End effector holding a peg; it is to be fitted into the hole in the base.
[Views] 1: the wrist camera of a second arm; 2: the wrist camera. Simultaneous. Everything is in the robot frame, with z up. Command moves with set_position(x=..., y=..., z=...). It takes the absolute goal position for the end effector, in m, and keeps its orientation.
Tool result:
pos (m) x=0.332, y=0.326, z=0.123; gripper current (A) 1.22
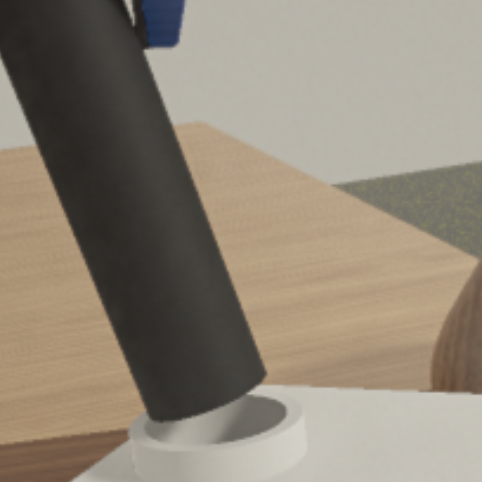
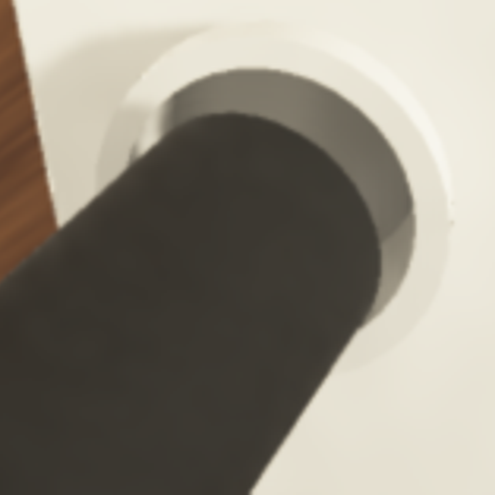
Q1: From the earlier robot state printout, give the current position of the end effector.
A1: x=0.332, y=0.326, z=0.123
